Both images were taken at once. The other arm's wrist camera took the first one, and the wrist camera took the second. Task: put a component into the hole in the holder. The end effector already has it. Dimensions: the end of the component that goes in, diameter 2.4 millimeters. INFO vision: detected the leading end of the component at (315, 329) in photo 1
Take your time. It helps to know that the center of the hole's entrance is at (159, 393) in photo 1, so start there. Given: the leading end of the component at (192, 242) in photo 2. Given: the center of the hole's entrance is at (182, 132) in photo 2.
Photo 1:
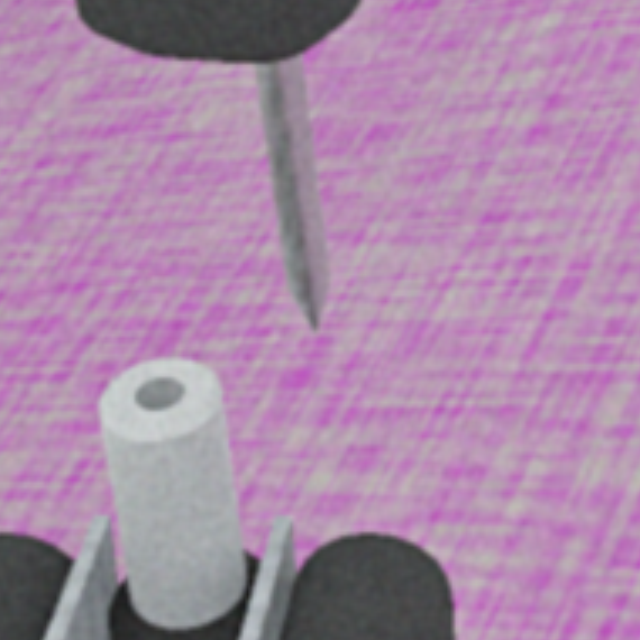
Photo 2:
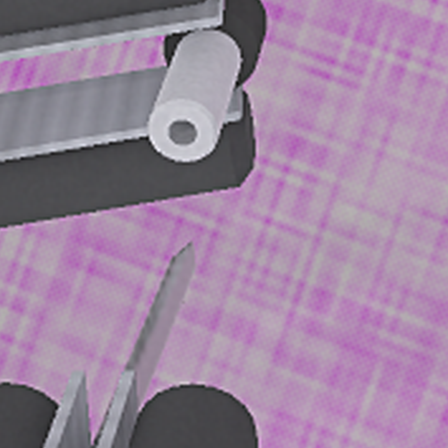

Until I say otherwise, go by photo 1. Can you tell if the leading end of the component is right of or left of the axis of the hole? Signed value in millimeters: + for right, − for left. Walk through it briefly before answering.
Tip at (315, 329), hole at (159, 393)
Gap along the axis ≈ 4.4 mm
Pushed straight in, it lands at (322, 393)
Its miss has a component of 161.3 px right
Scale that way ≈ 19.04 px/mm
Offset = 161.3 / 19.04 = 8.5 mm
=> 8.5
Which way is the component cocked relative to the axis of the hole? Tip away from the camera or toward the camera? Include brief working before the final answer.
If it were straight, the component would be seen about 50° from end-on
It's seen about 47° from end-on
Its back end leans 50 - 47 = 3° toward the camera, so its tip points away from the camera
=> away
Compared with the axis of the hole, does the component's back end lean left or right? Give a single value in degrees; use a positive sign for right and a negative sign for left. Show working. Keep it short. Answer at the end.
Tip at (315, 329)
10 mm back along its center line: (295, 185)
If it were straight, that would be at (298, 178)
The difference has a component of 4.5 px left
At about 20.01 px/mm, that's 4.5 / 20.01 = 0.2 mm
Its back end leans asin(0.2 / 10) = 1° that way, so its tip points right
=> -1
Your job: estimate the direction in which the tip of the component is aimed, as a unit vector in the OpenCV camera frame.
[0.01, 0.84, 0.54]
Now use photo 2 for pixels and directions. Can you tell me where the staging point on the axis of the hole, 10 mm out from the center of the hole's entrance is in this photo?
(161, 192)
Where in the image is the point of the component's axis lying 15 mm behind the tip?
(149, 347)
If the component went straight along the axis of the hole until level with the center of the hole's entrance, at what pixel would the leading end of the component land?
(200, 215)
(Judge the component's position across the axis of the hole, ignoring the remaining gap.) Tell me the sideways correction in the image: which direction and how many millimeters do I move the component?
Left, 3.9 mm
